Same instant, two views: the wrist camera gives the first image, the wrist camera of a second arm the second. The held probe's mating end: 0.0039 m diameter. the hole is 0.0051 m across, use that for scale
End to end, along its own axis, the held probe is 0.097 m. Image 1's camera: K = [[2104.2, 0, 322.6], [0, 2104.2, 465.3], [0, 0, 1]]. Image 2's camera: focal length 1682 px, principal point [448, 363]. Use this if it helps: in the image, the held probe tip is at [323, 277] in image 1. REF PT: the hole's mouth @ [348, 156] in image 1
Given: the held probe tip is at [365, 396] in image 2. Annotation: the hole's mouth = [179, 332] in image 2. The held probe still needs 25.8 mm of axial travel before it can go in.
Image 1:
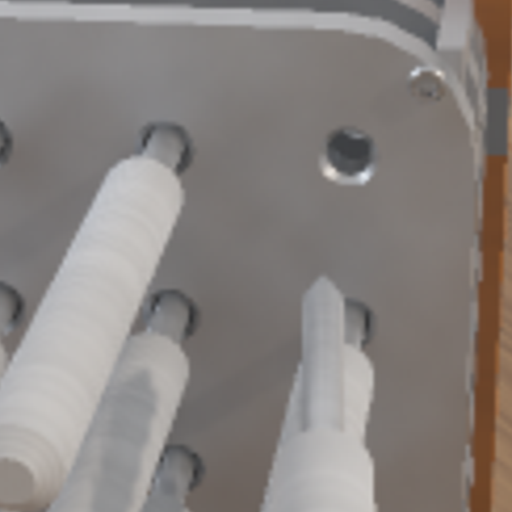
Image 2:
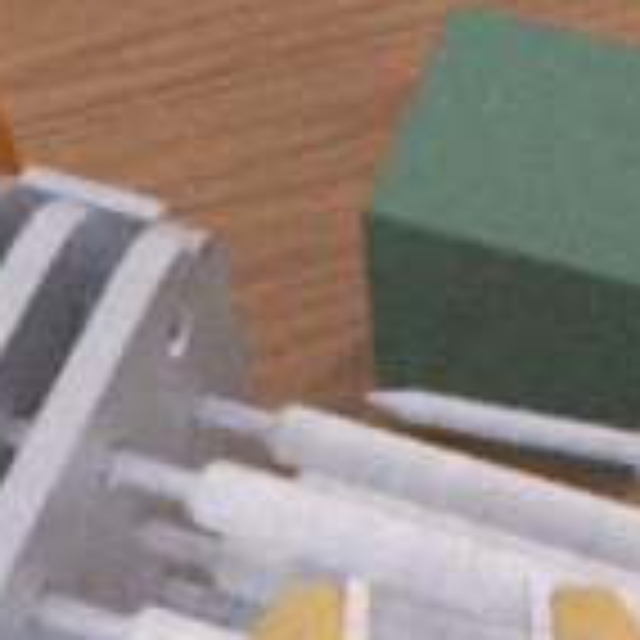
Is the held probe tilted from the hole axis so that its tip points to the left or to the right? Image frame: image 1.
left
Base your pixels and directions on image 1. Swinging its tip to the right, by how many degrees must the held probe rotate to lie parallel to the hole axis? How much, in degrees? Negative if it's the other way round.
6.1
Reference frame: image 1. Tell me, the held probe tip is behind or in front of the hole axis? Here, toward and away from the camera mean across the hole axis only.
behind
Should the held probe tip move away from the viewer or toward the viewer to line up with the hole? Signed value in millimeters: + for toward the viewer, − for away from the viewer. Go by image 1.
2.3
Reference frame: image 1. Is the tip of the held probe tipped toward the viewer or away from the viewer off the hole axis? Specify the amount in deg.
away, 1.4 deg
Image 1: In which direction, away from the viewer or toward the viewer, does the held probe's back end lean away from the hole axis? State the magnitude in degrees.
toward, 1.4 deg
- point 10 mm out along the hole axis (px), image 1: [339, 192]
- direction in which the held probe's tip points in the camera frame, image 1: [0.00, -0.50, 0.86]
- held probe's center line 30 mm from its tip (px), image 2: [594, 441]
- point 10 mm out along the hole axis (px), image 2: [250, 353]
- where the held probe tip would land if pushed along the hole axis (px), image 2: [182, 341]
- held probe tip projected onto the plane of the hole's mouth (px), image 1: [348, 177]
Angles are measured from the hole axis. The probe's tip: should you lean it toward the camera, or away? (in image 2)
away
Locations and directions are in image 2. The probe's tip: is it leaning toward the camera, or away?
toward
